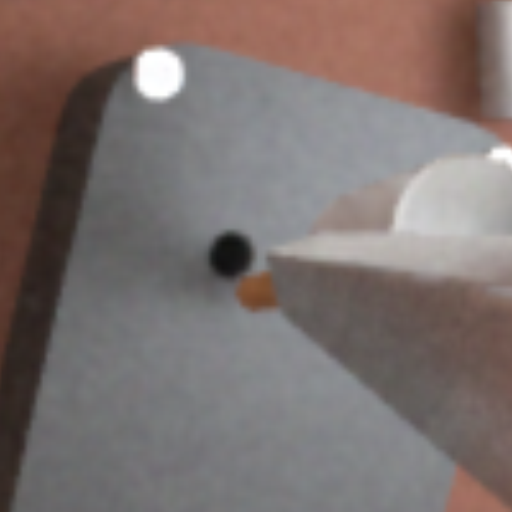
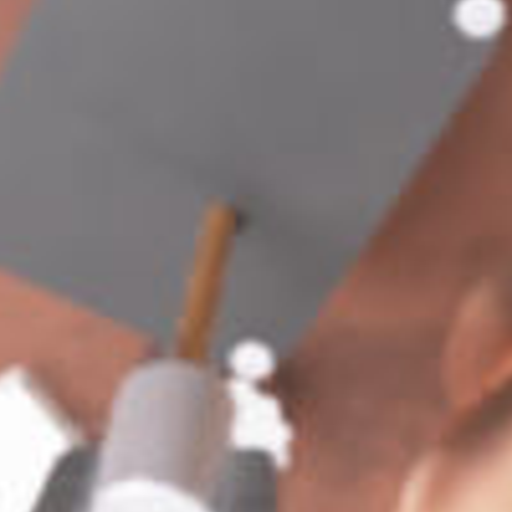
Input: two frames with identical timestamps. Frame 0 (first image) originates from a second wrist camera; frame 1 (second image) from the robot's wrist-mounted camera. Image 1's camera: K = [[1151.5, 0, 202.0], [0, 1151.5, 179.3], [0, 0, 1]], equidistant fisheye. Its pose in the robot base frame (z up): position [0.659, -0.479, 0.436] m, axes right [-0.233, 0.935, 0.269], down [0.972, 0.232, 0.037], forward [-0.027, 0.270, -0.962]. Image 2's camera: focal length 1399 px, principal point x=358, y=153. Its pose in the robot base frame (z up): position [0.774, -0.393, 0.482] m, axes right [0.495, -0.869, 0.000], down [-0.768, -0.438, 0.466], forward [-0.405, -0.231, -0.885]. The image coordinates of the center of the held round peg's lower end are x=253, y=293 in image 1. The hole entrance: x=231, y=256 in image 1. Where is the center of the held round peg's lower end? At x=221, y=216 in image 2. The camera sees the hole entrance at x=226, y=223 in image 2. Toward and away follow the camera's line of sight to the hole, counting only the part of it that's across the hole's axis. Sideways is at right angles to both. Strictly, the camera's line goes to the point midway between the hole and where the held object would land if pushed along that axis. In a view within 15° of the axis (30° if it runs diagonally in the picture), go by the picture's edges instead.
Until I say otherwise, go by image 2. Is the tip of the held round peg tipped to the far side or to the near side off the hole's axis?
near side
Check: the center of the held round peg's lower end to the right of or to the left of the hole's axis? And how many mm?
1 mm left
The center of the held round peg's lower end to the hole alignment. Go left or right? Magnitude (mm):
1 mm right
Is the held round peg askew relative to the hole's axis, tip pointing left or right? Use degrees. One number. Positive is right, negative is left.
+2
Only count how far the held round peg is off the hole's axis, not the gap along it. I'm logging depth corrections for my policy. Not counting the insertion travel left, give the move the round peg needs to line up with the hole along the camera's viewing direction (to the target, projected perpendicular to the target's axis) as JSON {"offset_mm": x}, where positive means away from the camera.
{"offset_mm": 4}
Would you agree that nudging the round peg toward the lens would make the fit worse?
Yes
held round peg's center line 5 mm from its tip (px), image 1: x=266, y=290
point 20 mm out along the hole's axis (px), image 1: x=280, y=273
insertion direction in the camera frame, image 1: [-0.27, -0.04, 0.96]
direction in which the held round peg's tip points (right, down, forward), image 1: [-0.28, 0.16, 0.95]
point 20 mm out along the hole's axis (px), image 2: x=215, y=292
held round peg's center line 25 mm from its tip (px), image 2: x=195, y=332
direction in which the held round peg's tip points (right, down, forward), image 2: [0.07, -0.62, 0.78]
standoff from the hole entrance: 6 mm
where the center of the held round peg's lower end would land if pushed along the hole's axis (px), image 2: x=224, y=198
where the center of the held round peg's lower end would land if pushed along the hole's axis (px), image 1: x=240, y=287
